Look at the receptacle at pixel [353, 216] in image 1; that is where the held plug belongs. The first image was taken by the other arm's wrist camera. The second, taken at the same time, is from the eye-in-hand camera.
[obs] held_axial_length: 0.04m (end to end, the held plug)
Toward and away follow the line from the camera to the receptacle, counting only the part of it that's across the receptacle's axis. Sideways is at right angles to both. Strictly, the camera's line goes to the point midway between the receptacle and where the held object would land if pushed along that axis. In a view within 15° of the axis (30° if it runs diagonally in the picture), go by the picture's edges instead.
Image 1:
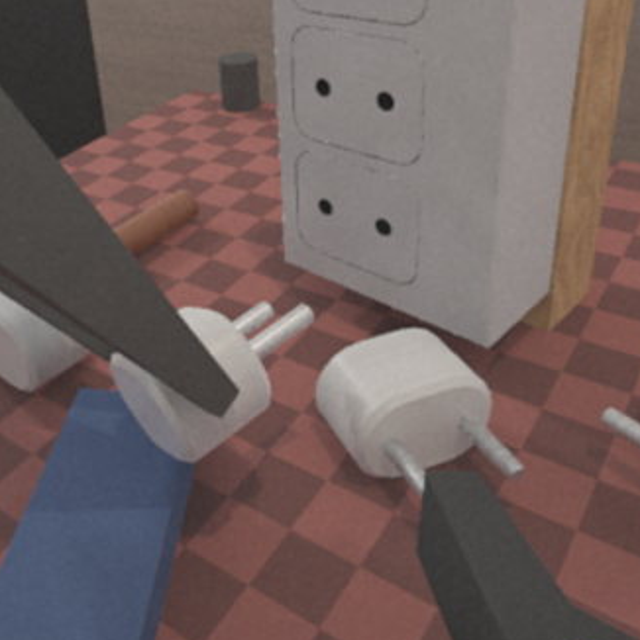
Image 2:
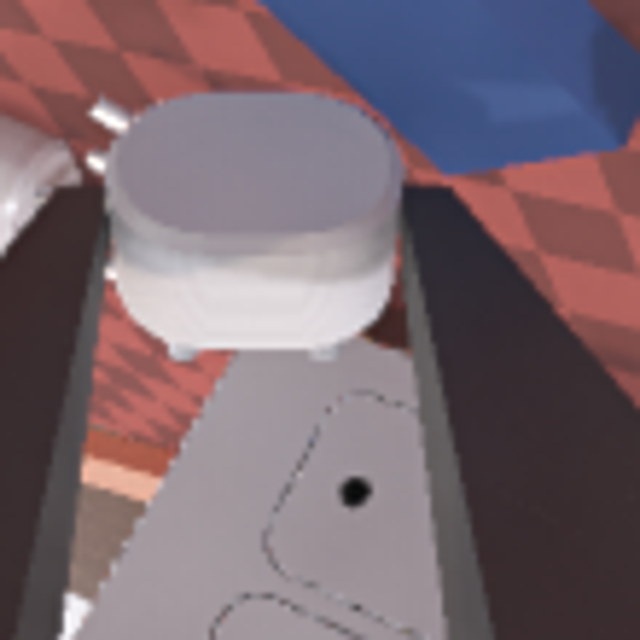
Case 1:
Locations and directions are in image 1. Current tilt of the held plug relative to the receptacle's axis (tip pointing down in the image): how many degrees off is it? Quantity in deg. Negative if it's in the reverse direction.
-0.9
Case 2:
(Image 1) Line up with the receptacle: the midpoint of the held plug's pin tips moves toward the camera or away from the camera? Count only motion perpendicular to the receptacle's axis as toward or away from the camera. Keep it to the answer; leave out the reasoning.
Away
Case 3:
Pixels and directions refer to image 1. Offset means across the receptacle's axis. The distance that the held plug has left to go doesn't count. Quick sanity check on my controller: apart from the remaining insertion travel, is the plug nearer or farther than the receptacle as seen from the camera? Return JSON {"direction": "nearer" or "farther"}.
{"direction": "nearer"}
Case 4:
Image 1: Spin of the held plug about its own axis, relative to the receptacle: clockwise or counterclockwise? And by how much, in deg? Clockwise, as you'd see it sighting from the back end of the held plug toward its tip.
Counterclockwise, 29.8°
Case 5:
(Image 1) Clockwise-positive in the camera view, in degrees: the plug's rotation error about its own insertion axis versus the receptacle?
-29.8°
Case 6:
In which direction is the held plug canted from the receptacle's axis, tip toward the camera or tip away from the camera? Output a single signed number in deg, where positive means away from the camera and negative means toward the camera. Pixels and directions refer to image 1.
-15.3
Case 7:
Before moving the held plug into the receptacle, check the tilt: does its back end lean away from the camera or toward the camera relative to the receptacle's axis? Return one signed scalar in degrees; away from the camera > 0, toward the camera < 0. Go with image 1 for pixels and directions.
15.3
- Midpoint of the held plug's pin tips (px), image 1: [288, 309]
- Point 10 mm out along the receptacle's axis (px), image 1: [330, 231]
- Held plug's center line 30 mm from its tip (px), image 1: [182, 384]
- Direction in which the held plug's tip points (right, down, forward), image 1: [0.81, -0.48, 0.34]
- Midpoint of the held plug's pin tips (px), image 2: [254, 350]
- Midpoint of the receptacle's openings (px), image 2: [409, 515]
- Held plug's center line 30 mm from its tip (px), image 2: [254, 212]
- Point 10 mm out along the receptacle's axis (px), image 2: [398, 489]
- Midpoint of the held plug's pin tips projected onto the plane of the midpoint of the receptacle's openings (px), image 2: [325, 481]
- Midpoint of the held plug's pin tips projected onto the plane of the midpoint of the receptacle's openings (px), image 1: [400, 232]
